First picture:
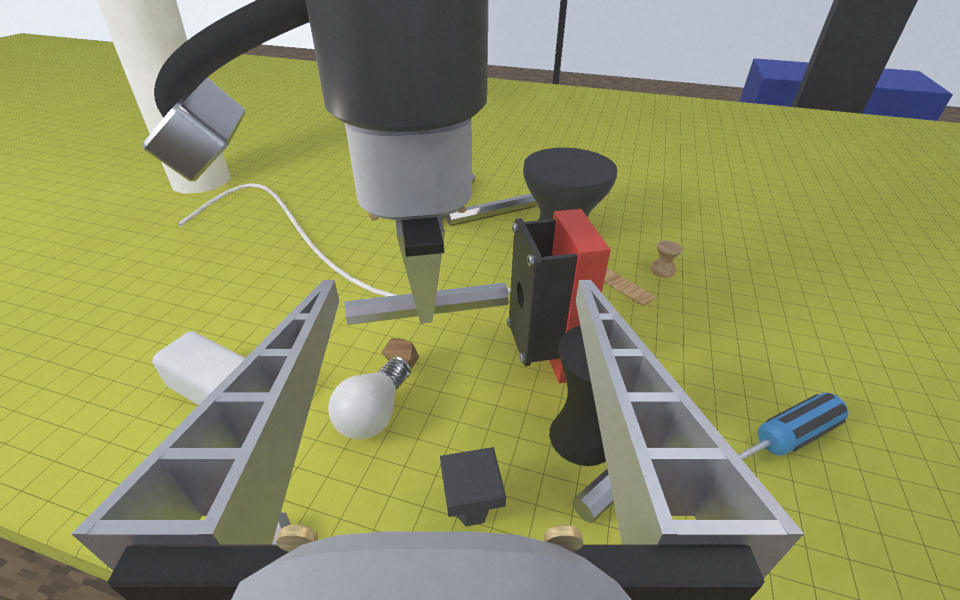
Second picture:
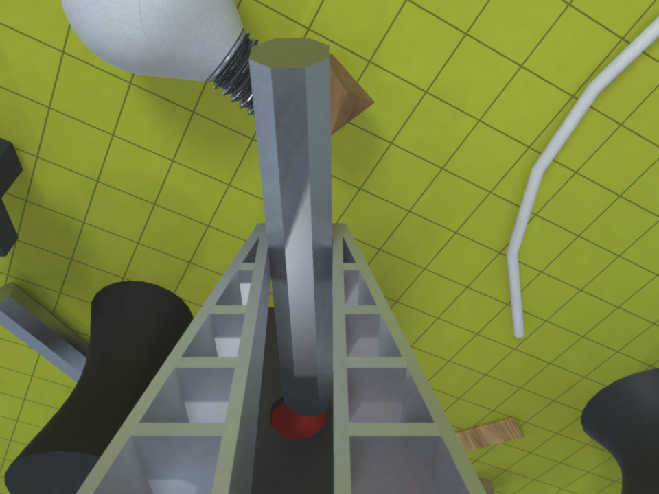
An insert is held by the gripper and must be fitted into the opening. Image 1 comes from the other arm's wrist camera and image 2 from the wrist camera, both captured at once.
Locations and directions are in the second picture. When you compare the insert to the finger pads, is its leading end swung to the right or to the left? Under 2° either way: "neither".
neither
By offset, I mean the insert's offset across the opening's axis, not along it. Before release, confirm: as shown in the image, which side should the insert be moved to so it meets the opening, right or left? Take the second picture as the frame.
Left
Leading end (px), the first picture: (505, 294)
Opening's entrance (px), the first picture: (520, 295)
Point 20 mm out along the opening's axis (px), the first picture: (489, 298)
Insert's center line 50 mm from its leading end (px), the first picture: (426, 303)
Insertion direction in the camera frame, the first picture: [0.98, -0.12, 0.16]
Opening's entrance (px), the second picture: (298, 414)
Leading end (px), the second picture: (309, 394)
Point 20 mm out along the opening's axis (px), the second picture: (295, 370)
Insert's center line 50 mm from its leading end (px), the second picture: (301, 261)
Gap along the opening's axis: 8 mm
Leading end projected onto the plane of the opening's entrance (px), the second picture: (309, 412)
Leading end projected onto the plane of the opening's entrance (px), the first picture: (518, 292)
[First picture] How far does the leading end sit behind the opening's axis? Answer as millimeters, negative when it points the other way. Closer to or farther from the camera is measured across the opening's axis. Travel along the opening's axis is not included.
3
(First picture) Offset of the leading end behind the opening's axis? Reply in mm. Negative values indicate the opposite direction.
3
